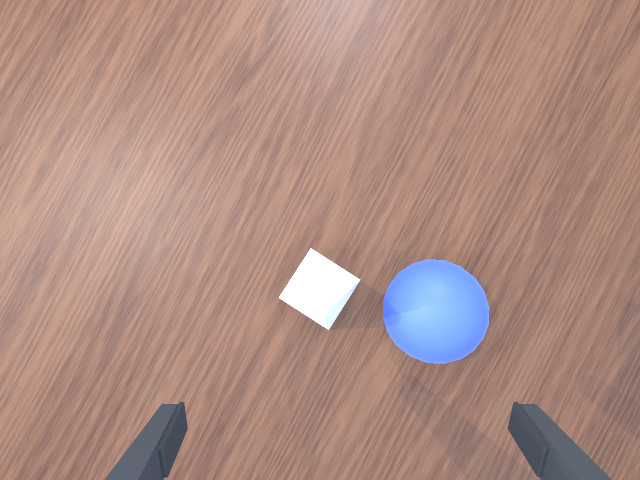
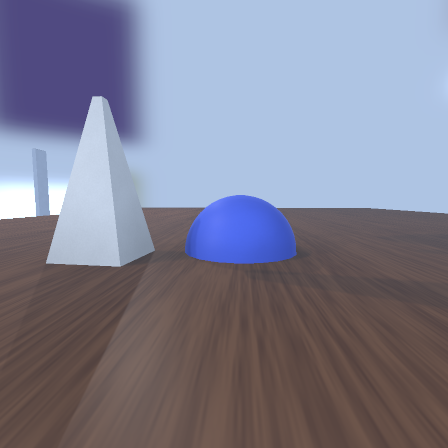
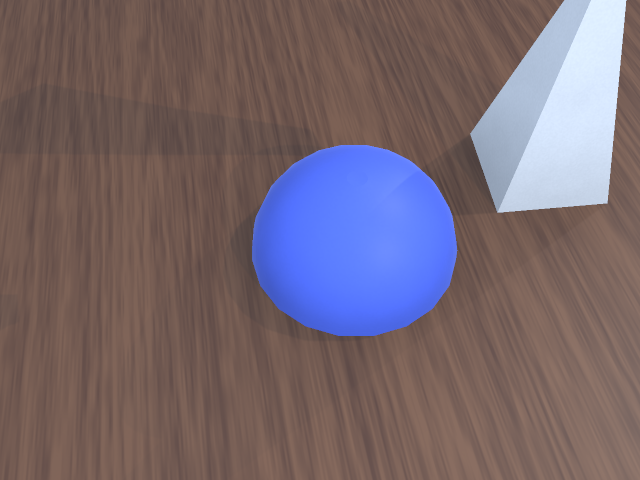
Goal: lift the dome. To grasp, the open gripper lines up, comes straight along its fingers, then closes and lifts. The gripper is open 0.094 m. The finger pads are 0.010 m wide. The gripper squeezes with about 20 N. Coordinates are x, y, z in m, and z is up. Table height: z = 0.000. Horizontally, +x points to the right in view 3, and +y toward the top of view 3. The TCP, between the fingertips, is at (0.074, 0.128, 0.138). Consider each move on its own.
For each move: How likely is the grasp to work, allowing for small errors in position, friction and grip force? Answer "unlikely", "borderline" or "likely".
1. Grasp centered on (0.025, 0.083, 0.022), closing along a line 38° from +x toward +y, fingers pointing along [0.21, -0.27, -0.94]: unlikely
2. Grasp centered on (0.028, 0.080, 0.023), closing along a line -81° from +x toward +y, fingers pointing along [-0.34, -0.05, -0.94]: unlikely
